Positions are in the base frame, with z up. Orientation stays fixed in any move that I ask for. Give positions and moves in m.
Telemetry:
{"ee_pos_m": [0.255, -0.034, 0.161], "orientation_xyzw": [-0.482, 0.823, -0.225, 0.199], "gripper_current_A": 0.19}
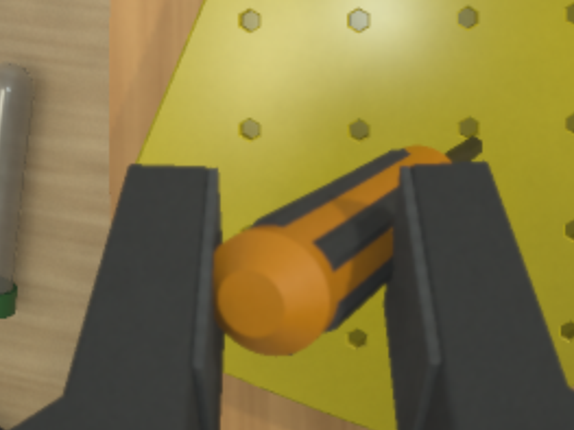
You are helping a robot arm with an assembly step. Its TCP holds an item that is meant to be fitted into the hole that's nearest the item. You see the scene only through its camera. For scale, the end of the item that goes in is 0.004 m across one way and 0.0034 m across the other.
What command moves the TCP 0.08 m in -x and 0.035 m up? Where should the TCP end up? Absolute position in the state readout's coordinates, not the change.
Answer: [0.175, -0.034, 0.196]
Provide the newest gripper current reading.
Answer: 0.19 A
